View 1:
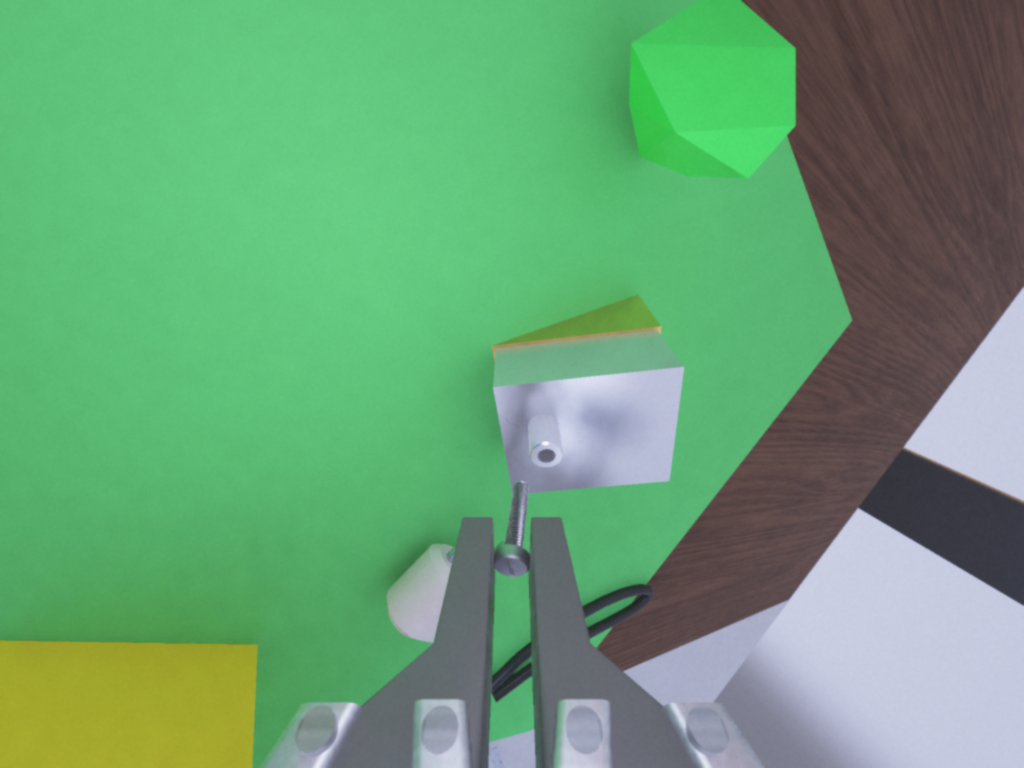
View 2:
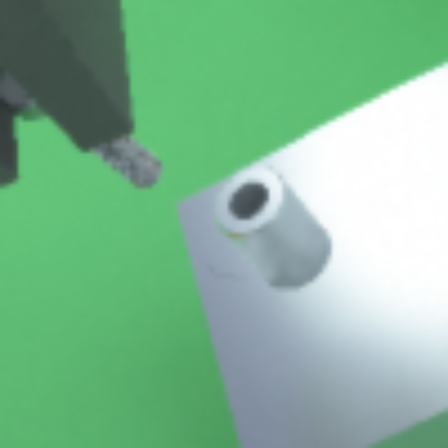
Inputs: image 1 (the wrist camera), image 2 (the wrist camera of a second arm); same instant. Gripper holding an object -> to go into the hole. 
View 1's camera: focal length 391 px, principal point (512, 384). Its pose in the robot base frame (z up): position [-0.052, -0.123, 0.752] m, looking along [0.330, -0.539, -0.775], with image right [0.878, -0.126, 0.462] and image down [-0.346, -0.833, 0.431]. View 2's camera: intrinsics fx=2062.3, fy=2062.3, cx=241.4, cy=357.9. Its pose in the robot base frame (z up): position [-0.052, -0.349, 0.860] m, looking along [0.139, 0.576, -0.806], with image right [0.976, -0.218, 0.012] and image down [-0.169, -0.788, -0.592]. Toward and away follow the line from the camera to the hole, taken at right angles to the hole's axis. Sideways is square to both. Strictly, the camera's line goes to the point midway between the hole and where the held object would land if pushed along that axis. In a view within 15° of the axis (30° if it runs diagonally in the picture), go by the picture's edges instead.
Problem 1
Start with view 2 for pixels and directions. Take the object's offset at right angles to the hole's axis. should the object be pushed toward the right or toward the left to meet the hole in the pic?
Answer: toward the right
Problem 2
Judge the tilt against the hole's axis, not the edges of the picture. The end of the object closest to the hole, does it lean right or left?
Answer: It leans right.
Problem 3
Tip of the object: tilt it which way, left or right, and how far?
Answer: 7° to the left
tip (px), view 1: (521, 486)
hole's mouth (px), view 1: (546, 455)
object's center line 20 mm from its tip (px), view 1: (511, 558)
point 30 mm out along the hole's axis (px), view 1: (557, 554)
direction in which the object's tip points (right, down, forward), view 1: [0.12, -0.55, 0.83]
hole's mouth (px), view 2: (248, 200)
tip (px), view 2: (149, 173)
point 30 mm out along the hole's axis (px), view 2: (120, 53)
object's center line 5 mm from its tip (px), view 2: (122, 152)
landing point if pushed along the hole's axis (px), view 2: (194, 221)
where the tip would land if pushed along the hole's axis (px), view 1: (520, 456)
